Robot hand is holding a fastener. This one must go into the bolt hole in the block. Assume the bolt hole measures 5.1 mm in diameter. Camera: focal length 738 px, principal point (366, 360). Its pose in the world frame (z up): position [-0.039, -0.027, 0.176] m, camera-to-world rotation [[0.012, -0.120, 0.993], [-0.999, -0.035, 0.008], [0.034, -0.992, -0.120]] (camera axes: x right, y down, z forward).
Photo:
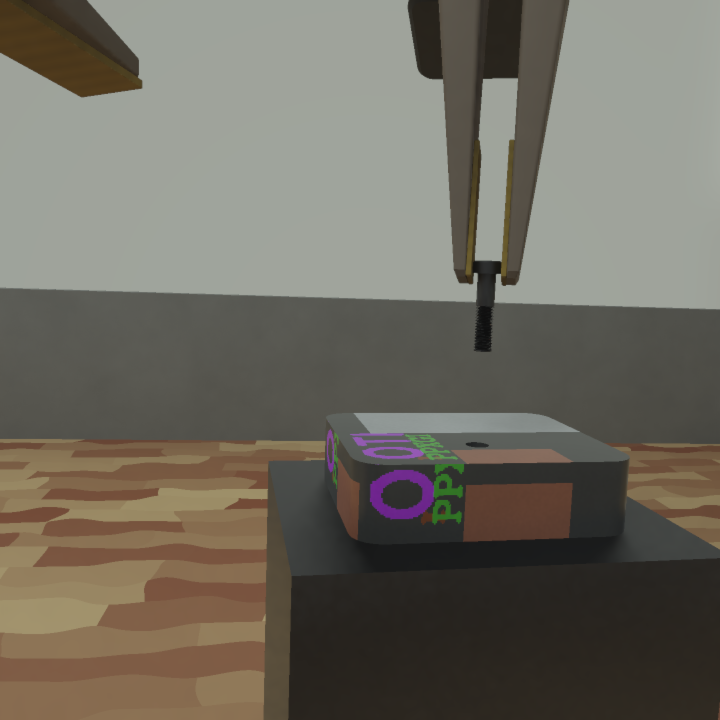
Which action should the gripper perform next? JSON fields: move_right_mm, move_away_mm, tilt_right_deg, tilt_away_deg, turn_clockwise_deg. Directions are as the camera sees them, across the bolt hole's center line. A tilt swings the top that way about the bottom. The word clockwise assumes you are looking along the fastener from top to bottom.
{"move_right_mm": -0.1, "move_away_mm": -0.2, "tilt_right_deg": 0, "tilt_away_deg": 0, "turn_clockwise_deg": 0}

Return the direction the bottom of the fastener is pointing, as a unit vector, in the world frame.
[0.00, 0.00, -1.00]

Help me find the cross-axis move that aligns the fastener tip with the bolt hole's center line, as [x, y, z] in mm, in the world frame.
[-0.2, 0.1, 0.0]

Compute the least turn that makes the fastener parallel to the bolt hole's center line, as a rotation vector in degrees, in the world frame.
[0, 0, 0]
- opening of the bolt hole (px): (477, 444)
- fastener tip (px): (482, 351)
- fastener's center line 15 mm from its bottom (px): (486, 280)
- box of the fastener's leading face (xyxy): [473, 349, 491, 352]
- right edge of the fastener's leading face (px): (491, 351)
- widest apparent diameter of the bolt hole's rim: 23 px
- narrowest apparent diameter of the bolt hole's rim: 5 px
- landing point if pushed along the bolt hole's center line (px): (477, 444)
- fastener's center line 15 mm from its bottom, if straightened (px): (486, 280)
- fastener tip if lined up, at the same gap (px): (482, 351)
